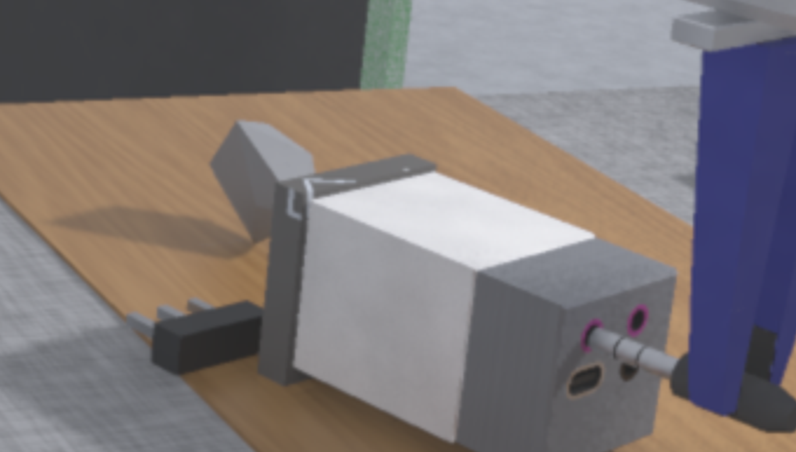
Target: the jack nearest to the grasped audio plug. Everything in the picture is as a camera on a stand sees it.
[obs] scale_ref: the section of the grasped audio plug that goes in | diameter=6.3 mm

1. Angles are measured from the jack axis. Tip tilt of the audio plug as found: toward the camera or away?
As found, the tip is tilted 1.6° toward the camera.
